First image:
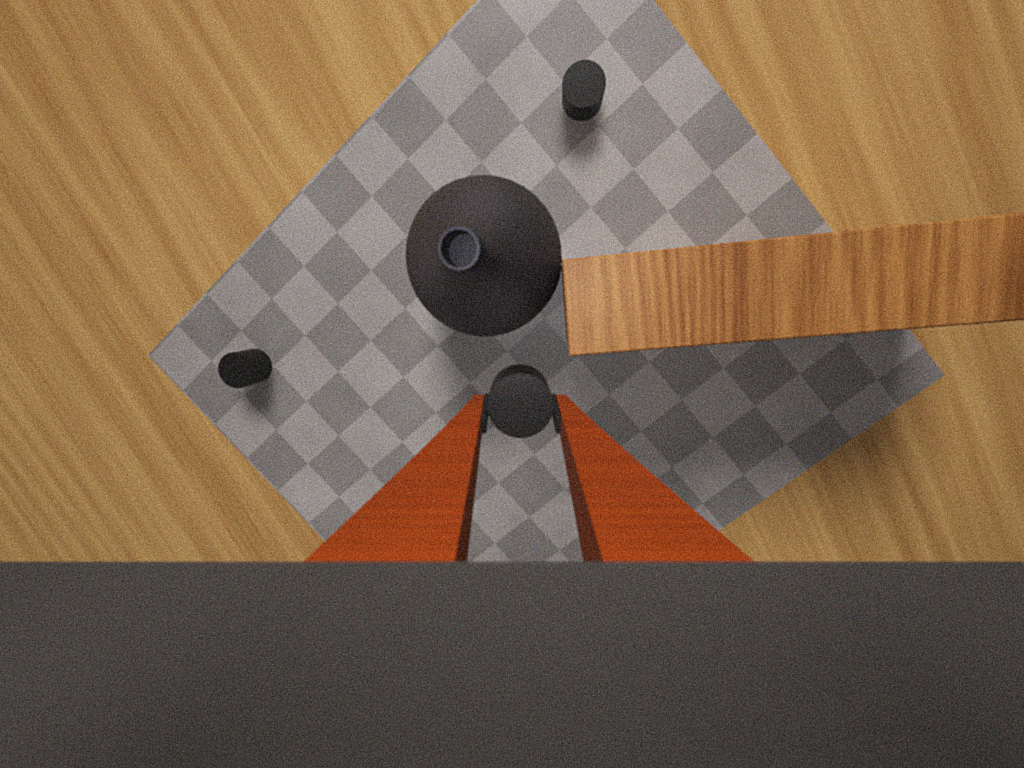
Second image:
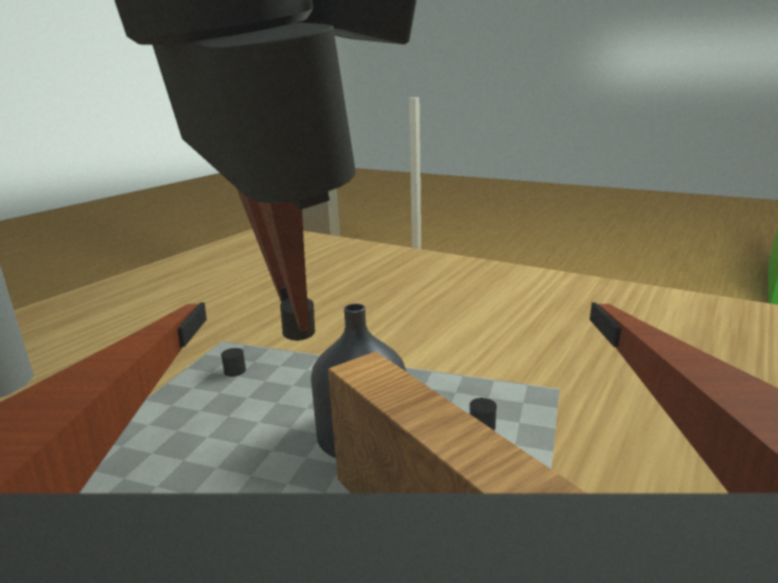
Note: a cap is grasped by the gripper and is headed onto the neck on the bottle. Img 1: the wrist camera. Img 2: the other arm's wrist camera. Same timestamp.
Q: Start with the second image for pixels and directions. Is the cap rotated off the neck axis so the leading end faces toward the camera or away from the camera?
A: away
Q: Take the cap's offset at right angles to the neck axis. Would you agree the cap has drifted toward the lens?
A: Yes
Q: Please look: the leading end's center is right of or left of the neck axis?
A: left
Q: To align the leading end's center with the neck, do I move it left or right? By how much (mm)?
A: right, 31.2 mm
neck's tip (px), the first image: (458, 248)
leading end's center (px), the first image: (519, 393)
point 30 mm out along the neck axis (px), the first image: (430, 237)
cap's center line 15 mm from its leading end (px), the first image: (520, 405)
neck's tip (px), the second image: (354, 307)
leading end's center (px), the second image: (298, 332)
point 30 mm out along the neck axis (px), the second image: (351, 258)
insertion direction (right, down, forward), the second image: [0.03, 0.93, 0.38]
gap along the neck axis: 2.5 mm
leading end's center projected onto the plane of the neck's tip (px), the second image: (299, 336)
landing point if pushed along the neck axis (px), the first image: (520, 391)
